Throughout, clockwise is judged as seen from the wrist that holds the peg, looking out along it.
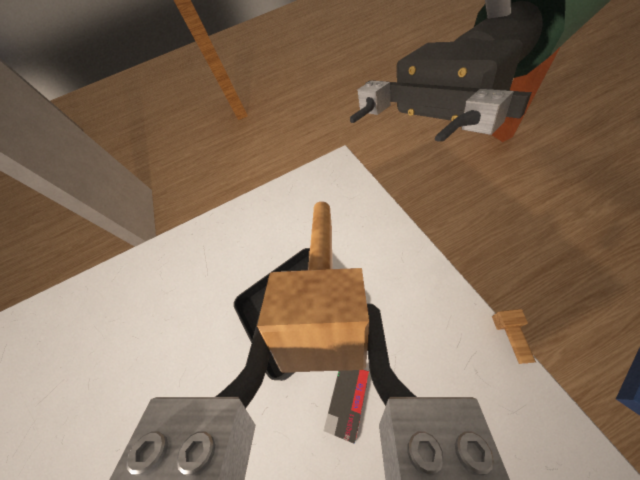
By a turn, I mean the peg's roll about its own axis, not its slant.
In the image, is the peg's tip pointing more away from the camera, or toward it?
away
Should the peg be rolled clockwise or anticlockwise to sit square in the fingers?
clockwise
